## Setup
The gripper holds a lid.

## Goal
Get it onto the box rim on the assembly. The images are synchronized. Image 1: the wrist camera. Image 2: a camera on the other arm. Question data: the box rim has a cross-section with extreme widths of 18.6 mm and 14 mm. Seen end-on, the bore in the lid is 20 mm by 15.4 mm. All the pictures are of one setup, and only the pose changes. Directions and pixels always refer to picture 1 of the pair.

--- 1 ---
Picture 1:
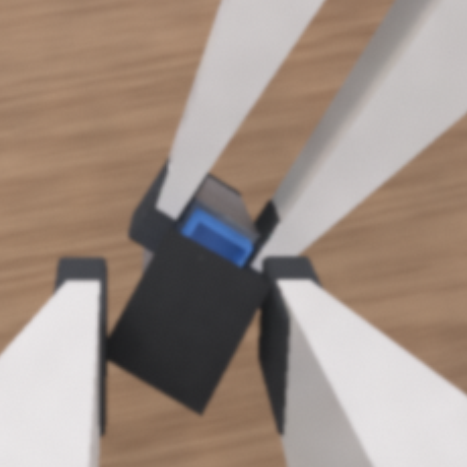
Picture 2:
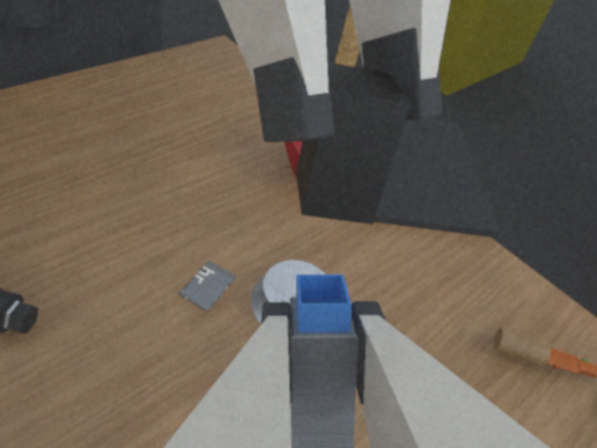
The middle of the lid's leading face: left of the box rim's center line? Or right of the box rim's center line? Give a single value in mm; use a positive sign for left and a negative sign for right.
4.4
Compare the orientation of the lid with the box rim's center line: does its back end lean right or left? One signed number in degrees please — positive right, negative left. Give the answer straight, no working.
-1
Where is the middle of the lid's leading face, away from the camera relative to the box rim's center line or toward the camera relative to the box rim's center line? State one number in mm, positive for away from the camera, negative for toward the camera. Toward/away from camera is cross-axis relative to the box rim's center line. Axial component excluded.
1.4
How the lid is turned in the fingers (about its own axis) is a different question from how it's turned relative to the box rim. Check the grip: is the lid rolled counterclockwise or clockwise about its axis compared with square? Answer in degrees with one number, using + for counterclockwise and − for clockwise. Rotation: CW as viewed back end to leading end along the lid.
-30
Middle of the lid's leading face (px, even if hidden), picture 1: (188, 312)
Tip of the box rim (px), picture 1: (203, 267)
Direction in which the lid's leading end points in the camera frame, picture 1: [0.07, 0.17, 0.98]

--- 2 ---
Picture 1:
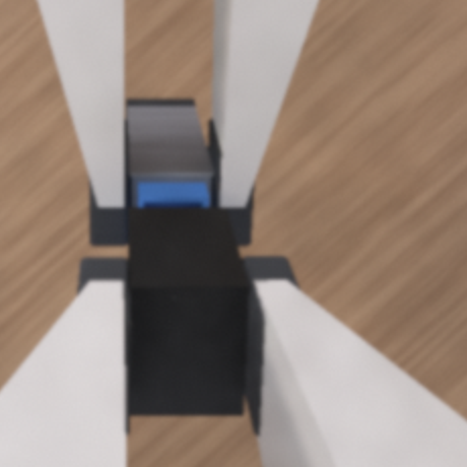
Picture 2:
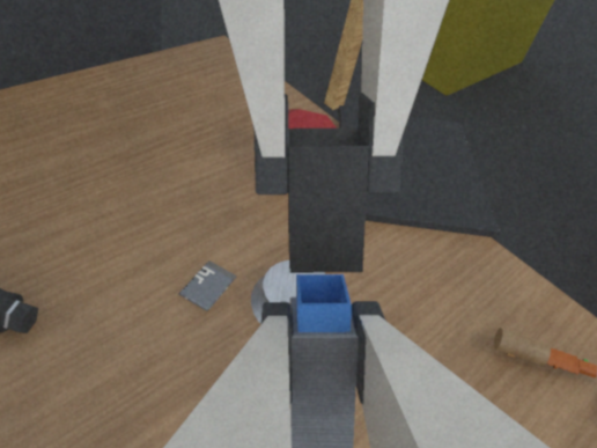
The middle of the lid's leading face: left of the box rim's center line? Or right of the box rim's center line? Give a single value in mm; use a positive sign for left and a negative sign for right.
0.0
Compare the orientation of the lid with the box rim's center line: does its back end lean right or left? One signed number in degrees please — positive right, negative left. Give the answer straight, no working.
0
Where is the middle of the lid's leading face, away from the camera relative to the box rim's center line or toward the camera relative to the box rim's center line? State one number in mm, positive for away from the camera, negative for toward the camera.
0.0
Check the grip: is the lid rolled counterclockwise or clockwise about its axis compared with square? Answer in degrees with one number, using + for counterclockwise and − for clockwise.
0
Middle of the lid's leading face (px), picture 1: (176, 262)
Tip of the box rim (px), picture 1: (173, 239)
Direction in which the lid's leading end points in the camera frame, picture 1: [-0.02, -0.28, 0.96]

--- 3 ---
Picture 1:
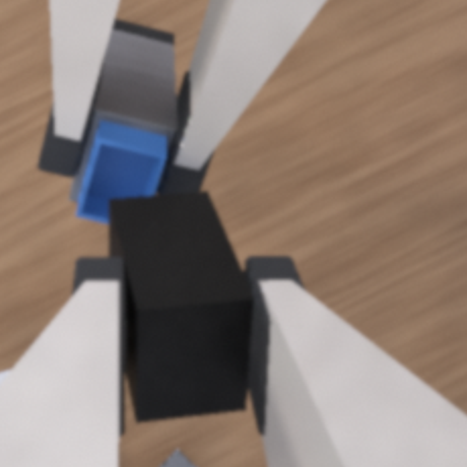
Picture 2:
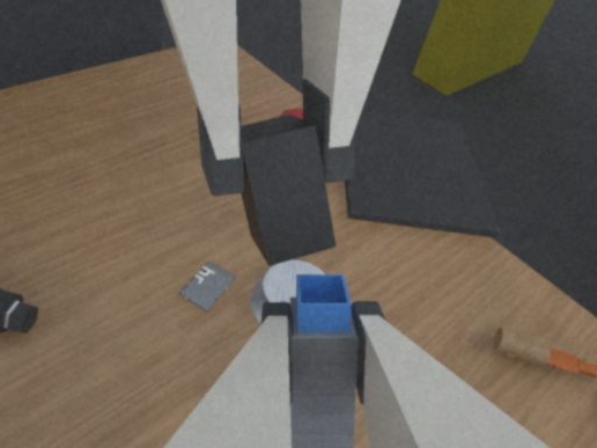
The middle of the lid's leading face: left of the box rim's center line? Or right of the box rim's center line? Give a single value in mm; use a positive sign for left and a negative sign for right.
-7.5
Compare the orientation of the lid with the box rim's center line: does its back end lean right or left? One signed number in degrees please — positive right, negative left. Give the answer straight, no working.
10
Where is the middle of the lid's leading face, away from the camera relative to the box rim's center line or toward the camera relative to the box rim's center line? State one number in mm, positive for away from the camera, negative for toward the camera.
5.6
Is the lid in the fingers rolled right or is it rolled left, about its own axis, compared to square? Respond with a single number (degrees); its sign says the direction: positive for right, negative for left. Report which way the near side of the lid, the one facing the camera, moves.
0
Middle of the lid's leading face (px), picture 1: (157, 245)
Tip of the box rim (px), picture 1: (120, 186)
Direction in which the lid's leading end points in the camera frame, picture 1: [-0.16, -0.44, 0.88]

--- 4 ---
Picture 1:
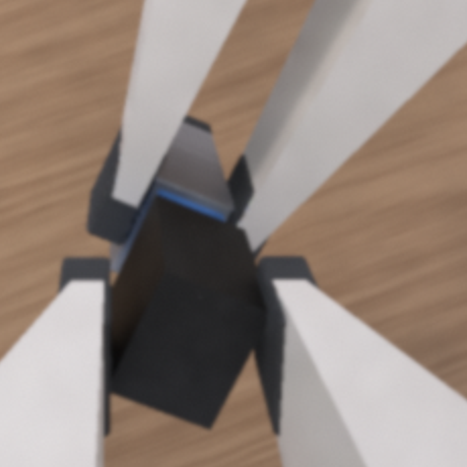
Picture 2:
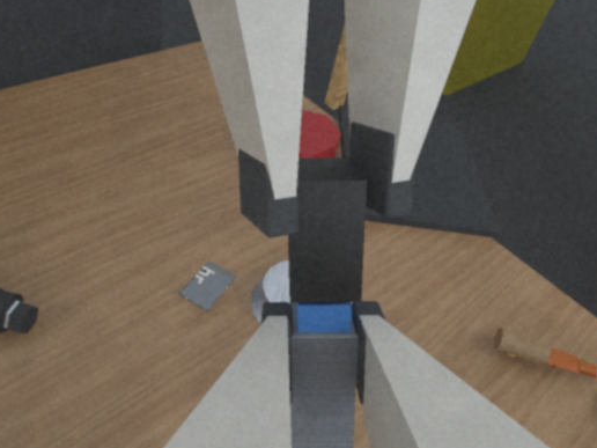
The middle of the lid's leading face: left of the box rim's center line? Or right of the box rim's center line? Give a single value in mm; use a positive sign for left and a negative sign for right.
-0.1
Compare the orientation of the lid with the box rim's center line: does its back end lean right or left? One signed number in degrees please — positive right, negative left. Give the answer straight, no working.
0
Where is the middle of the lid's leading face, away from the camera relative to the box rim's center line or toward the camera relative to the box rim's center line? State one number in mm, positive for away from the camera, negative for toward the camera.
-0.2
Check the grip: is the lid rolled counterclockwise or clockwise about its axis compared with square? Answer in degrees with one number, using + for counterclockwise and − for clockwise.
-24
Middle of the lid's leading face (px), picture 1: (175, 262)
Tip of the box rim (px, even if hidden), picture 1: (174, 258)
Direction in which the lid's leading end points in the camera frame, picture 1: [-0.02, -0.28, 0.96]

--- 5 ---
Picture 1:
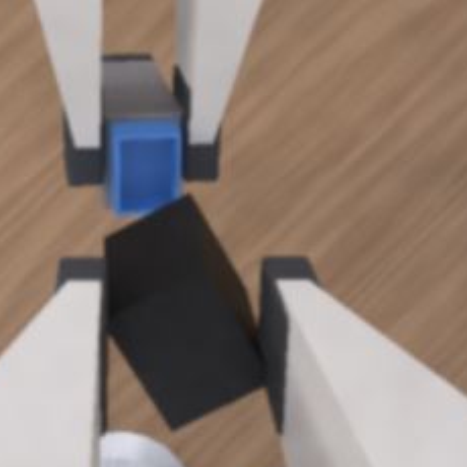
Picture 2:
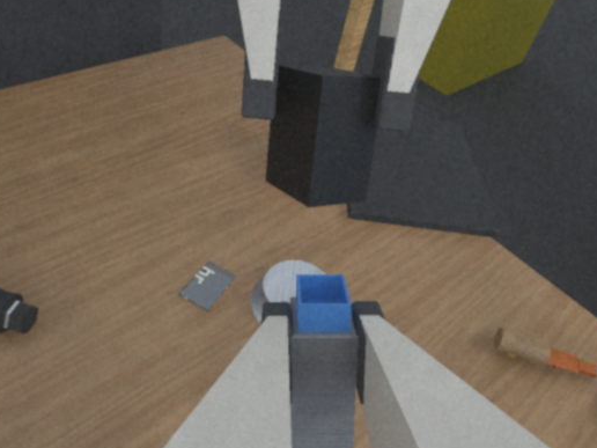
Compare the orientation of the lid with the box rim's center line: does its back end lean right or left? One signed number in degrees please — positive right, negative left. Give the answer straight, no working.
-5
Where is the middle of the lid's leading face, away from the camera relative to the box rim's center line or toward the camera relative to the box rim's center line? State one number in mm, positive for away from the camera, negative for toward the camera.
8.6
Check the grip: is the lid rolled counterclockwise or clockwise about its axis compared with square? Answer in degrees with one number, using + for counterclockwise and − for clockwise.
30
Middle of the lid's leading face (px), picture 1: (176, 262)
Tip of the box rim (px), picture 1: (148, 175)
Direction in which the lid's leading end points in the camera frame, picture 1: [-0.02, -0.28, 0.96]
